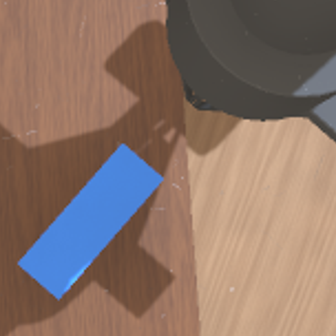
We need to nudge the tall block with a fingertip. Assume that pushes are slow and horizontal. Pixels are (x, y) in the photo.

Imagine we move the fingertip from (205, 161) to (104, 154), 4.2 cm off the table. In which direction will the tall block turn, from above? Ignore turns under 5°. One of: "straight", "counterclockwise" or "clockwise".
counterclockwise
